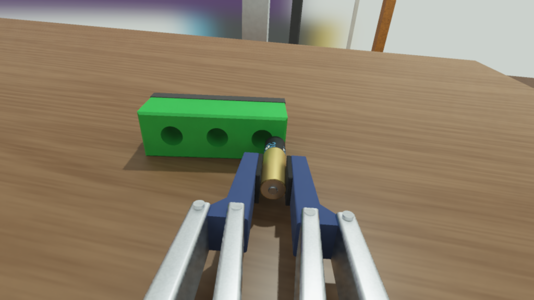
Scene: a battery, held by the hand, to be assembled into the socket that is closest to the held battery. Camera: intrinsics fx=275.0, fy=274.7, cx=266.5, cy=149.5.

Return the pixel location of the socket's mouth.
[262, 139]
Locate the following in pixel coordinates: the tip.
[275, 144]
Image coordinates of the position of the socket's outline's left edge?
[251, 139]
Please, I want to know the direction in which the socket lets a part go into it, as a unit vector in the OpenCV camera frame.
[-0.02, -0.51, 0.86]
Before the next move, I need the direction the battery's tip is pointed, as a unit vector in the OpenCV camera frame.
[0.05, -0.50, 0.86]
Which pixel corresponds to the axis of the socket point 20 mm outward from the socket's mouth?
[262, 154]
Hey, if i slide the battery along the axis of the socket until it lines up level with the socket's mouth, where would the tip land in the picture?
[274, 143]
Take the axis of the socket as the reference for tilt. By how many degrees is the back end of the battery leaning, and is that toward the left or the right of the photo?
4°, toward the left.
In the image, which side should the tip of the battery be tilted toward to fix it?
Left
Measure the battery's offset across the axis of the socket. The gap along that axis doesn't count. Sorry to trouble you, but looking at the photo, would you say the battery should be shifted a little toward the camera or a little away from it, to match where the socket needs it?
toward
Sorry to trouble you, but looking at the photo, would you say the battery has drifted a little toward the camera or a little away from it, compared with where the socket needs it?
away
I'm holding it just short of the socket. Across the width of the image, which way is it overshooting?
To the right.
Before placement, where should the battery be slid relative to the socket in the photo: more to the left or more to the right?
It should be slid more to the left.
